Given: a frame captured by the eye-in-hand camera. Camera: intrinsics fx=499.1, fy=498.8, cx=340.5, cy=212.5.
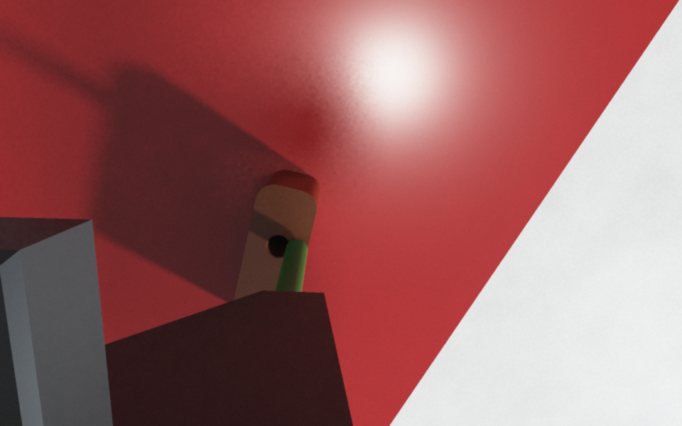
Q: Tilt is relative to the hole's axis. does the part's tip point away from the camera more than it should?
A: no

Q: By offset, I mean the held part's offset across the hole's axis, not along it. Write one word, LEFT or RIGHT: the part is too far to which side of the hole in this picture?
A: RIGHT
